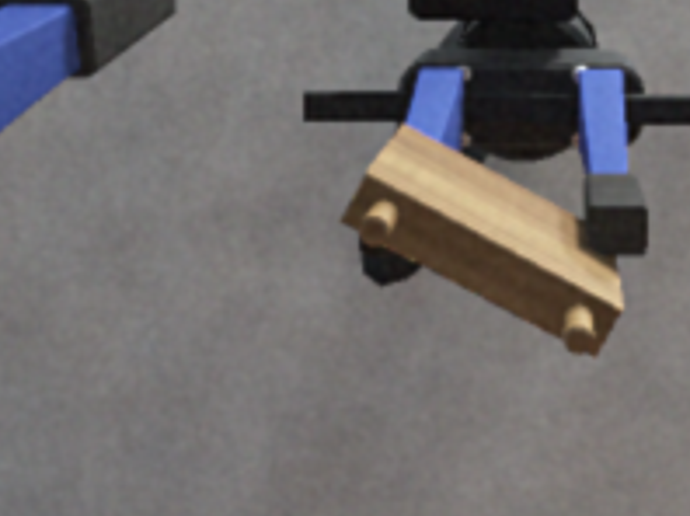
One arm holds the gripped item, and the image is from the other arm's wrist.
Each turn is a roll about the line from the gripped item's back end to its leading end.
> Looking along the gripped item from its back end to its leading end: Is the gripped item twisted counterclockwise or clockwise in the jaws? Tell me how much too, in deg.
counterclockwise, 28°

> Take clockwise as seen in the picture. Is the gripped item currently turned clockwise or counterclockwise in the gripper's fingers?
clockwise

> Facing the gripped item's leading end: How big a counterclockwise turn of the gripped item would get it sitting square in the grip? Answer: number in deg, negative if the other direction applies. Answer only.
28

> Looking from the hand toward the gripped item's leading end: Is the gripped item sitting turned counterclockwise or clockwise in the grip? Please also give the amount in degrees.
counterclockwise, 28°
